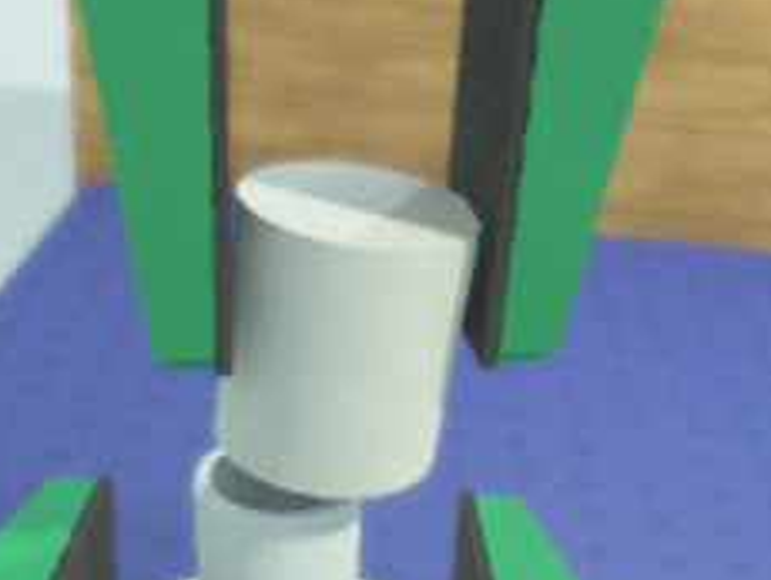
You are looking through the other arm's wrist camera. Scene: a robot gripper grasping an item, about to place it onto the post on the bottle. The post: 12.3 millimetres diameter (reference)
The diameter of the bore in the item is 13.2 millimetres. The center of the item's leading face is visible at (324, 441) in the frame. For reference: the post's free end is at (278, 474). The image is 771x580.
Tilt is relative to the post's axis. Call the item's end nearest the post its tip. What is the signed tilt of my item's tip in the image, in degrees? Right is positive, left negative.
-6°

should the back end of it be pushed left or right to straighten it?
left

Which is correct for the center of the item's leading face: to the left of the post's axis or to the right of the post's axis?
right
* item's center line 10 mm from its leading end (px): (343, 313)
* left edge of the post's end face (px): (195, 472)
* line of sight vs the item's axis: 60°
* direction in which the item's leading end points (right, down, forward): [-0.13, 0.83, 0.54]
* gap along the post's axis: 3.0 mm
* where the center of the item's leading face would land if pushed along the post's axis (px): (322, 476)
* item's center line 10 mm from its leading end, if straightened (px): (328, 313)
